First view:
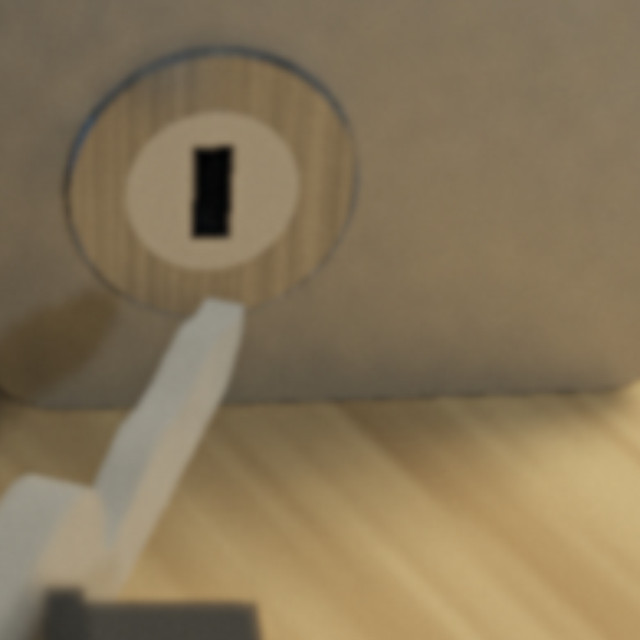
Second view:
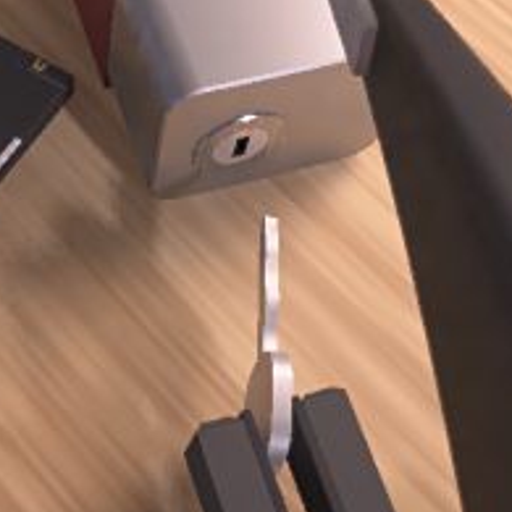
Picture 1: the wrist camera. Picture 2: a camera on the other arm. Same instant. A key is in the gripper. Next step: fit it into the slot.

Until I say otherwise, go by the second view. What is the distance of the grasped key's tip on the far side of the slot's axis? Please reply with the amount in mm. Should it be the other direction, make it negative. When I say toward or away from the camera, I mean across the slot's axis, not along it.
-1.2
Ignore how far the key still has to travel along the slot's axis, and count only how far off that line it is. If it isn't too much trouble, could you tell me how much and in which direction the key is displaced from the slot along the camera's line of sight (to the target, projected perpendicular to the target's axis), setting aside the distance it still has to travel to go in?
1.2 mm toward the camera
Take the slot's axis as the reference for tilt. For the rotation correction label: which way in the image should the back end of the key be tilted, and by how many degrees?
Right, 20°
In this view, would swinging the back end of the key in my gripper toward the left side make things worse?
Yes
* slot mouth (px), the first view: (212, 192)
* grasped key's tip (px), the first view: (224, 315)
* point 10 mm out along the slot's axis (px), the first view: (222, 256)
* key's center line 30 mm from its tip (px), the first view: (88, 565)
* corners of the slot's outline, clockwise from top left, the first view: (192, 145), (235, 144), (231, 238), (189, 239)
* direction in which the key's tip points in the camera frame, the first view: [0.37, -0.65, 0.66]
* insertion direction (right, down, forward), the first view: [0.01, -0.67, 0.74]
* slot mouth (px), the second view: (240, 146)
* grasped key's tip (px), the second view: (269, 219)
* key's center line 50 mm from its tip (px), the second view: (265, 440)
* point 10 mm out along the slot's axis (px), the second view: (256, 182)
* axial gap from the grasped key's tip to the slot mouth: 20.1 mm
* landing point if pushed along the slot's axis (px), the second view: (238, 145)
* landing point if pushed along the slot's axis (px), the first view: (202, 182)
